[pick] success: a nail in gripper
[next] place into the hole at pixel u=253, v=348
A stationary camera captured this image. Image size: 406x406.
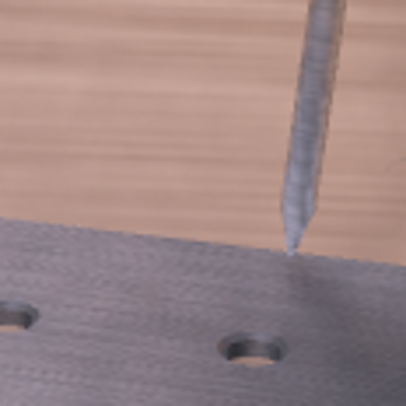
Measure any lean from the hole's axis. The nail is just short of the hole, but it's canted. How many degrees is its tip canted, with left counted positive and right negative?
+6°
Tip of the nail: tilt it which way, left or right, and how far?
6° to the right
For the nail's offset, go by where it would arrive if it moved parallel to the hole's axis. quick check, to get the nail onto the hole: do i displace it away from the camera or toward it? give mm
toward the camera, 20 mm
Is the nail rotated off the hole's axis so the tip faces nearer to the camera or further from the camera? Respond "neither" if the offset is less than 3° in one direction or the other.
neither
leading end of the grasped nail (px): [290, 255]
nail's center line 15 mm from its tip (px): [309, 130]
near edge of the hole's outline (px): [252, 362]
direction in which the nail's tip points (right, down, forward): [-0.13, 0.90, 0.41]
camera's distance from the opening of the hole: 22.1 cm
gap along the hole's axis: 1 mm
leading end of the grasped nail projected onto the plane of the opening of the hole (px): [290, 265]
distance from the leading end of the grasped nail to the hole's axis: 20 mm
